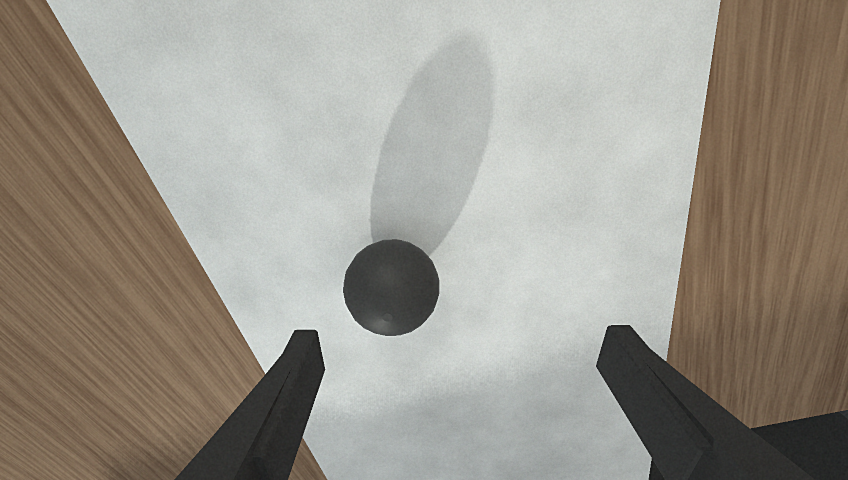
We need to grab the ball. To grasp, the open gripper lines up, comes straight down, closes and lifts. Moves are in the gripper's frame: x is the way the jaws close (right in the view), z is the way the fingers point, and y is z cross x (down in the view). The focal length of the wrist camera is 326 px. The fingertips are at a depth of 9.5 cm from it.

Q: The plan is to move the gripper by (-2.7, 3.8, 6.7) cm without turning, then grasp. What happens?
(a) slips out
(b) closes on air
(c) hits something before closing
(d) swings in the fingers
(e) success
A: e

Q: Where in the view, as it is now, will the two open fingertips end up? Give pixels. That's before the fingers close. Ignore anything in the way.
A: (316, 311) and (470, 309)

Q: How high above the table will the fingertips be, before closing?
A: 2.6 cm

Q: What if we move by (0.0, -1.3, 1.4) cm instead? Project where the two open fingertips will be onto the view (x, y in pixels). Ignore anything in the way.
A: (328, 285) and (586, 281)

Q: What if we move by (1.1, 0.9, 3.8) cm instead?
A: (378, 298) and (577, 295)

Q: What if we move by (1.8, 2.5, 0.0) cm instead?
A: (389, 407) and (640, 403)
